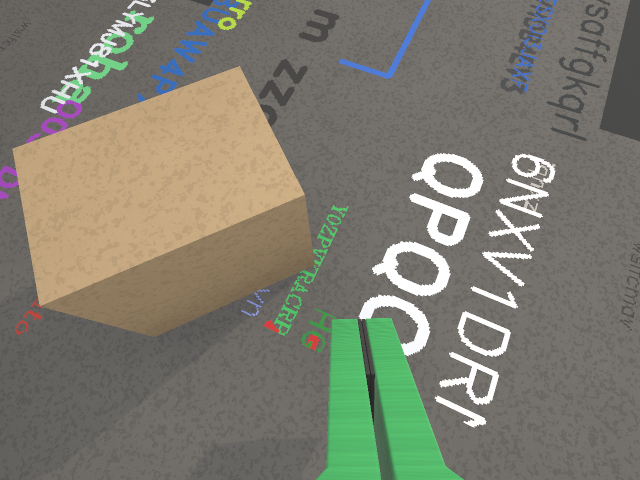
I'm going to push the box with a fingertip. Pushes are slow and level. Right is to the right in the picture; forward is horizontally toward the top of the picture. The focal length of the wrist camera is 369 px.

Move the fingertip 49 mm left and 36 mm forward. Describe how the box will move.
It slides along with almost no turn.

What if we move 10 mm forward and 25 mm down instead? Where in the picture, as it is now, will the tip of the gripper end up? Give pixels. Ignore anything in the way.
[355, 326]
